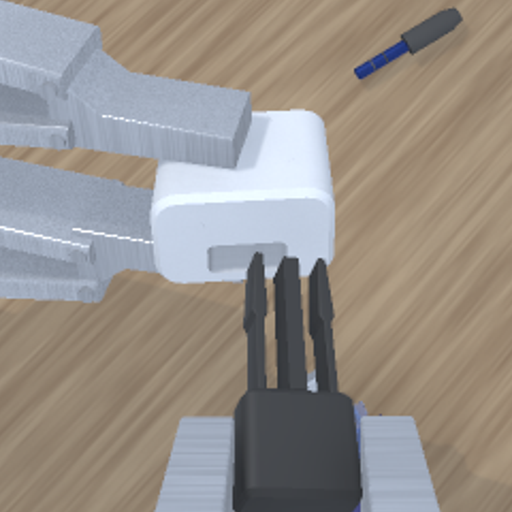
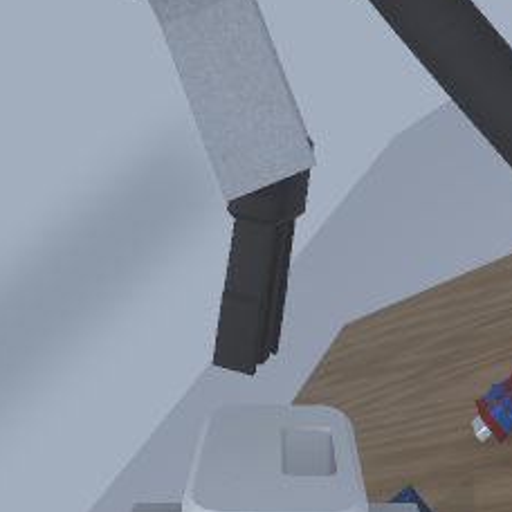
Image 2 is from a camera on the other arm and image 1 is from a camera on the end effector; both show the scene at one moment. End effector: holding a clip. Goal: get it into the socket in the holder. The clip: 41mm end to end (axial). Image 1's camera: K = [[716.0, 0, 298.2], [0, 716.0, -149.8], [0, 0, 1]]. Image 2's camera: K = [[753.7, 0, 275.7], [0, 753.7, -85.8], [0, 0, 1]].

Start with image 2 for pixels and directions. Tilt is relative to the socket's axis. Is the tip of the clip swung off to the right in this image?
No.

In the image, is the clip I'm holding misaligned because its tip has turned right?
No

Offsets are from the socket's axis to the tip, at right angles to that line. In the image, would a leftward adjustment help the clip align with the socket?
No

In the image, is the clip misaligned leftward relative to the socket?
Yes

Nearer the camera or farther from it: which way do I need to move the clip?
Nearer the camera.

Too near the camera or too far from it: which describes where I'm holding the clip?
Too far from it.
